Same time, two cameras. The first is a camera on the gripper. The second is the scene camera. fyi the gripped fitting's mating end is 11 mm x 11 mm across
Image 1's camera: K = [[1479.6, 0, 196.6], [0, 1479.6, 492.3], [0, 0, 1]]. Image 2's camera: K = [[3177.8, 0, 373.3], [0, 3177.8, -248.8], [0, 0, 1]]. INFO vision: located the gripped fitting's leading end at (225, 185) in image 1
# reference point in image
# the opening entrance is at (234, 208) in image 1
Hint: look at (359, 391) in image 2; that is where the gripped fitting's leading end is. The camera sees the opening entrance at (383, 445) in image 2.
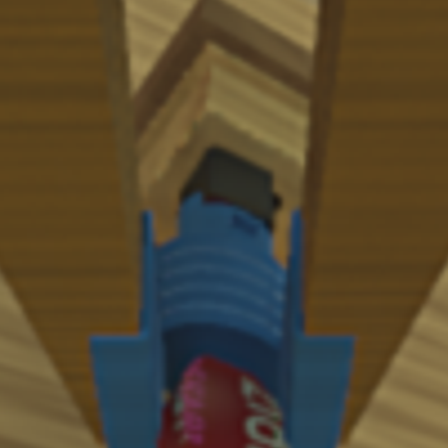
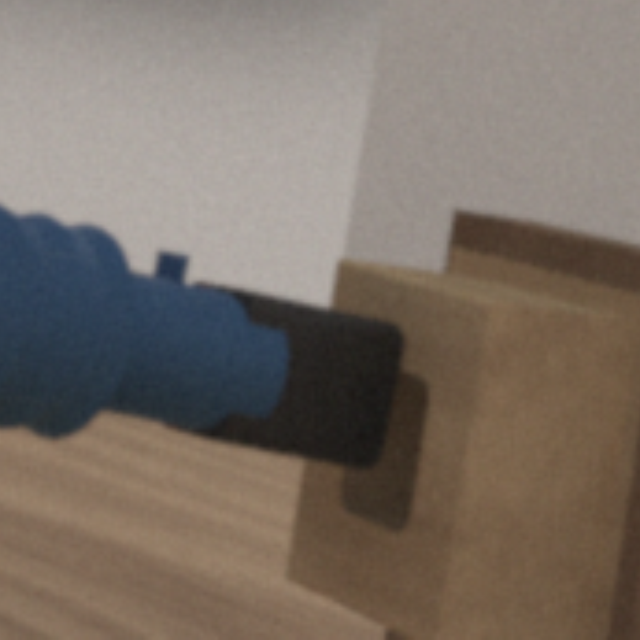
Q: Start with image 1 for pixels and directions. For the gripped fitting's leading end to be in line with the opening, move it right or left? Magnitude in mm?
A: 1.6 mm right

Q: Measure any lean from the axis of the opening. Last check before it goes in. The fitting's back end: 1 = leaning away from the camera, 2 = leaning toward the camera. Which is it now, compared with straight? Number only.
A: 2

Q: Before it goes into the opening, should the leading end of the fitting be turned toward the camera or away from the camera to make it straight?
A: toward

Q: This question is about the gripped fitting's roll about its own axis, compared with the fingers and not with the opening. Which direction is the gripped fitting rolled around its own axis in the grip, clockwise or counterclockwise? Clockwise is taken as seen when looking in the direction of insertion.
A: Clockwise

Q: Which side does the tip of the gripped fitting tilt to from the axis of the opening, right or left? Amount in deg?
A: 3 deg left

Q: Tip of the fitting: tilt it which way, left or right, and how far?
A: 3° to the right

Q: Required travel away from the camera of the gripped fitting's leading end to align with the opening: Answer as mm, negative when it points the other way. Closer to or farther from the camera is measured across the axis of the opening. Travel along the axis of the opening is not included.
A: 4.6

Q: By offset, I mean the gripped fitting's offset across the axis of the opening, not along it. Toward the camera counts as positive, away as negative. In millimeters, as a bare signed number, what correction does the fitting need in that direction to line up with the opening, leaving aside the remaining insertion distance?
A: -4.6

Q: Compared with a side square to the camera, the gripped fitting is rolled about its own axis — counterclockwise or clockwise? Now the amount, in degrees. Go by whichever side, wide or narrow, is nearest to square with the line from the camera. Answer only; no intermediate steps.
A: 28 deg clockwise
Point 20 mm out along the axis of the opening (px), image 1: (226, 295)
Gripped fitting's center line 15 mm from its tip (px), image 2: (185, 355)
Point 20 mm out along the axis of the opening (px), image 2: (140, 418)
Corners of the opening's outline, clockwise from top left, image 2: (361, 357), (432, 381), (407, 537), (336, 507)
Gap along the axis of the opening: 0.8 mm
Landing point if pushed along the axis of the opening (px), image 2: (369, 392)
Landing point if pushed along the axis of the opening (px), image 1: (226, 181)
